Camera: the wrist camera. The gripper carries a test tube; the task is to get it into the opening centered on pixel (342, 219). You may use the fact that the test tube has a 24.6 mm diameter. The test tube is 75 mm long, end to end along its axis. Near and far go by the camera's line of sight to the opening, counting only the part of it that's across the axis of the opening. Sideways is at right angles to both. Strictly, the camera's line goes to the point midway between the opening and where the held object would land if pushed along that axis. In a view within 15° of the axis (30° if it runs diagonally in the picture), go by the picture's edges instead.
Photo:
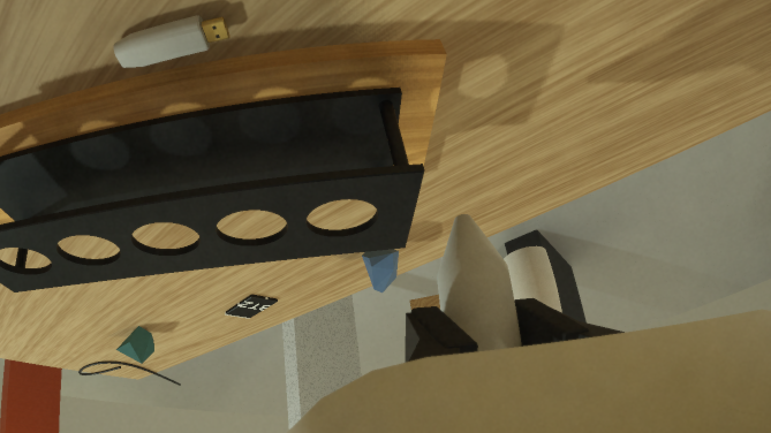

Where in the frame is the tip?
(462, 219)

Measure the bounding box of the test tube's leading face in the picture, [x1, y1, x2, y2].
[454, 214, 471, 223]

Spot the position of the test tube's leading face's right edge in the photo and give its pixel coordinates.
(471, 218)

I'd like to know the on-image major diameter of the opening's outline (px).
72

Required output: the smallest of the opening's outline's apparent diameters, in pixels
36

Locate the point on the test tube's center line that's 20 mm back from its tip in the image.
(471, 268)

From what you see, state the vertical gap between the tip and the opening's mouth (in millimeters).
2.9

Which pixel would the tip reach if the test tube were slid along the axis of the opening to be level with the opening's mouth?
(460, 211)

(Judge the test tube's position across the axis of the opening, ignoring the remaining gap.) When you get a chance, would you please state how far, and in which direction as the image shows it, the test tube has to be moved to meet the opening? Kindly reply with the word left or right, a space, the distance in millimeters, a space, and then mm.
left 41.7 mm

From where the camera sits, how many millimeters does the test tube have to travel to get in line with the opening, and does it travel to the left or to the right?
41.7 mm, to the left

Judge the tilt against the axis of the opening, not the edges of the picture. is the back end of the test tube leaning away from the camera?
no

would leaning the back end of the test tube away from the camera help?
yes

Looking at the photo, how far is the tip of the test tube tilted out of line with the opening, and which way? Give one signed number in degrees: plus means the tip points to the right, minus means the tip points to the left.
4°

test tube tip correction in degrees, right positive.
-4

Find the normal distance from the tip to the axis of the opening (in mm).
43.2
